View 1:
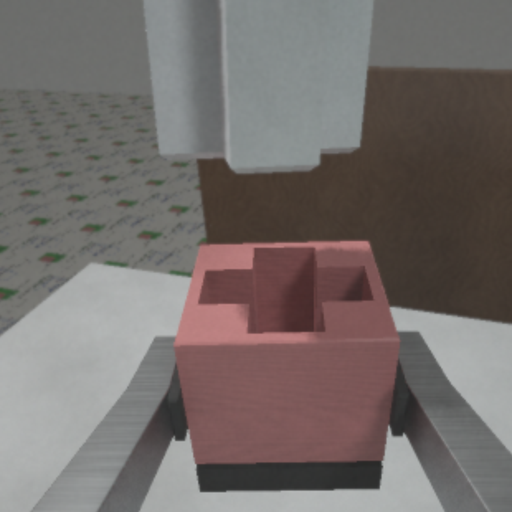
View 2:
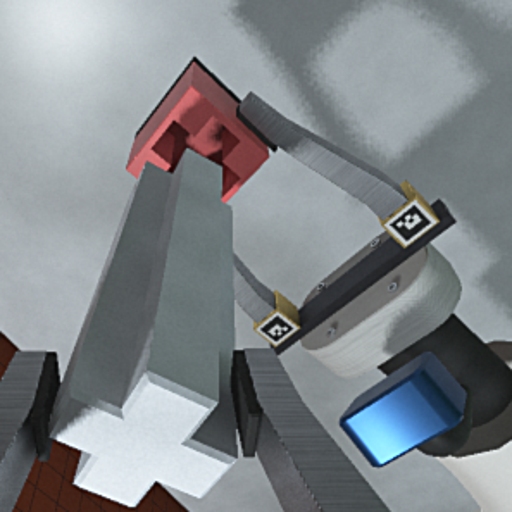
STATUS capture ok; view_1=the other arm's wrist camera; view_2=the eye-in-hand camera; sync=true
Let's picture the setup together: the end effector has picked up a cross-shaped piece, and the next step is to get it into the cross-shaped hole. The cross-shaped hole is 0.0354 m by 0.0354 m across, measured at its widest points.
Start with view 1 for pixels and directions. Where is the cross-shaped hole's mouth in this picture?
[285, 284]

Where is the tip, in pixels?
[255, 148]

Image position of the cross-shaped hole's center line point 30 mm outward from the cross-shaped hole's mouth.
[282, 137]

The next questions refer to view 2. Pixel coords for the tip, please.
[181, 199]

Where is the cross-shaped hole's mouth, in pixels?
[196, 163]

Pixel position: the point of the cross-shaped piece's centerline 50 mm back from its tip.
[170, 263]

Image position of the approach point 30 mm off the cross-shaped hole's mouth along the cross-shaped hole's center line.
[194, 196]

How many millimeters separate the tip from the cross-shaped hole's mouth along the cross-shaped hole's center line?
27.5 mm

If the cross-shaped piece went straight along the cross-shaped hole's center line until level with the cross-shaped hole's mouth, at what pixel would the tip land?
[184, 169]

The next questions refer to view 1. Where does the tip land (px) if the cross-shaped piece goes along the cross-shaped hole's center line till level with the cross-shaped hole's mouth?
[262, 279]

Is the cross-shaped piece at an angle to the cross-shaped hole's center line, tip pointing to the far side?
No

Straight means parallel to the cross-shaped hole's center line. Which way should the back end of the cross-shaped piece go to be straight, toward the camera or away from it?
Toward the camera, by 3°.

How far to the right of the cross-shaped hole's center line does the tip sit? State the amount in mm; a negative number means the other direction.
-4.8

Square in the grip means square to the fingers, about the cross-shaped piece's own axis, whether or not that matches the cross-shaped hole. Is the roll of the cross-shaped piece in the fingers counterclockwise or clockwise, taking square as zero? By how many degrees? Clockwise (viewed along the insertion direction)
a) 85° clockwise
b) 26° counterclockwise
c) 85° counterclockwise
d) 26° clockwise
d

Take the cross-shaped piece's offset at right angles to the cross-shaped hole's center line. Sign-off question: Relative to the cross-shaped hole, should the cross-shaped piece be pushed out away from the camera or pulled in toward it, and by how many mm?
In toward the camera, 2.4 mm

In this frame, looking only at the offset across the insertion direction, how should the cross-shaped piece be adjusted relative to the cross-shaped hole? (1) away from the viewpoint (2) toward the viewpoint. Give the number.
2

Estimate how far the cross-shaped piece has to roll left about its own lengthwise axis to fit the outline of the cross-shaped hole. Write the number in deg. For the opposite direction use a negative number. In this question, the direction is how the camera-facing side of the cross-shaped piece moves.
12

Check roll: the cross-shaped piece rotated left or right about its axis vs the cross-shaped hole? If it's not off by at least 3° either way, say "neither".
Right

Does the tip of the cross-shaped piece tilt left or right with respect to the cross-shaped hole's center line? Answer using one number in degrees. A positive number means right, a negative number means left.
-2

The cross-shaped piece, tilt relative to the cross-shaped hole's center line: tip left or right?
Left

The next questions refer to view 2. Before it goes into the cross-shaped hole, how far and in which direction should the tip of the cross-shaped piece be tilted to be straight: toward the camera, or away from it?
4° toward the camera

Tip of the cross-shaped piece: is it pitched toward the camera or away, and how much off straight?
Away, 4°

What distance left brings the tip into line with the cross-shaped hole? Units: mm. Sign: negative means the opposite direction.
-4.7
